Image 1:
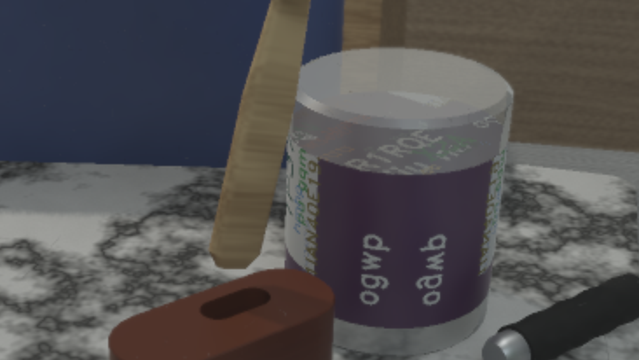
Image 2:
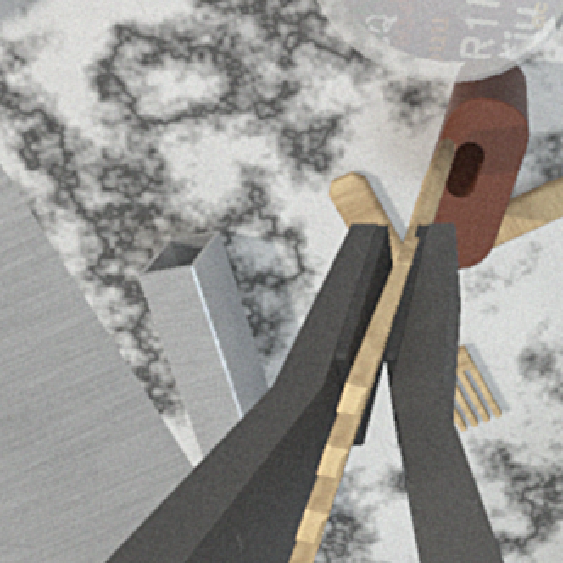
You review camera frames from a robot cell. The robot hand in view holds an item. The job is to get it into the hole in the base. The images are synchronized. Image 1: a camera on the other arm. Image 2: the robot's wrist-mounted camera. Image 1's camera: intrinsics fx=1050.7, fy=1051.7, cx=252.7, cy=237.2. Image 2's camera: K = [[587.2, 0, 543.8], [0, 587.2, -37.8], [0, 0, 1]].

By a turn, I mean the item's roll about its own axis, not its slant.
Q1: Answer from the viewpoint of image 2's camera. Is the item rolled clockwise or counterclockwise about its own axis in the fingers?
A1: clockwise
